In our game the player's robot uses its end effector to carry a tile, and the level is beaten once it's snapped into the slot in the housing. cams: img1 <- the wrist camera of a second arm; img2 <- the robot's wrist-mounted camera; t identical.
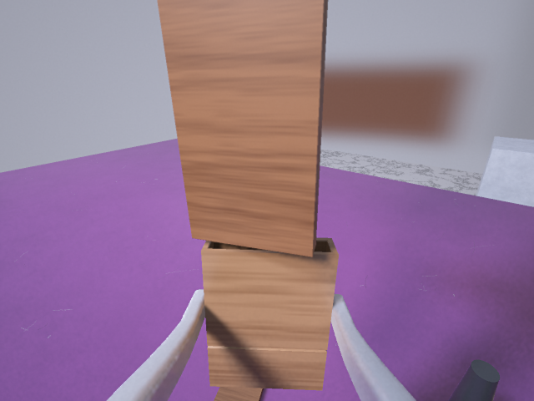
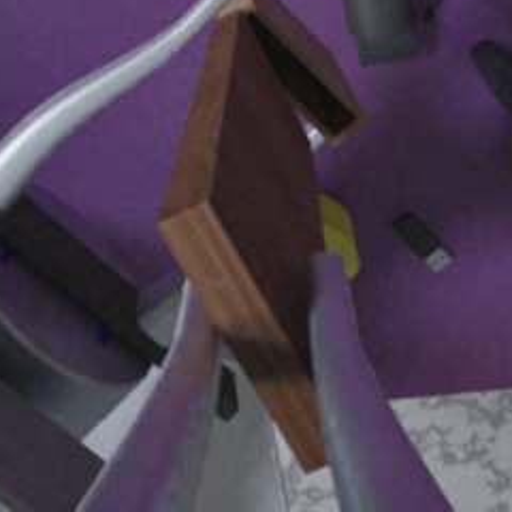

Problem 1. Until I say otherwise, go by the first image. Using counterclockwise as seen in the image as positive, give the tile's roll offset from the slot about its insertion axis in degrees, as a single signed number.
-17

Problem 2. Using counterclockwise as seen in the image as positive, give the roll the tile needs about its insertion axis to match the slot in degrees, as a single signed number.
17

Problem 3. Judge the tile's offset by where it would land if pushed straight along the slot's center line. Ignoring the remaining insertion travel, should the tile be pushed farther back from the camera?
Yes.

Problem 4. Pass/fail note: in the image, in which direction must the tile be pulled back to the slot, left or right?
Right

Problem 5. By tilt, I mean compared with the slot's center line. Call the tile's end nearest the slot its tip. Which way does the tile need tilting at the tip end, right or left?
Left

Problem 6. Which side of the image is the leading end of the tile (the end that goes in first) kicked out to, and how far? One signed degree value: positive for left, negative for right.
-3°

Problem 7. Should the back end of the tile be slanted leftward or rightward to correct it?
It should be slanted rightward.

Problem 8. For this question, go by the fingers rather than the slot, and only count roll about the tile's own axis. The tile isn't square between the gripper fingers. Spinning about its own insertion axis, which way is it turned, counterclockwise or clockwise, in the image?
counterclockwise

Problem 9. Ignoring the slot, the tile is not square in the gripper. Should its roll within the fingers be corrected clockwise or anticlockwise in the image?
Clockwise

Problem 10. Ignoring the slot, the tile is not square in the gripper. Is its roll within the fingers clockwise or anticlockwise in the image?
Anticlockwise

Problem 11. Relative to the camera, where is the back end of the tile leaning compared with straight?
Toward the camera

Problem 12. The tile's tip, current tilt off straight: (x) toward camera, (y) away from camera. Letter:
y
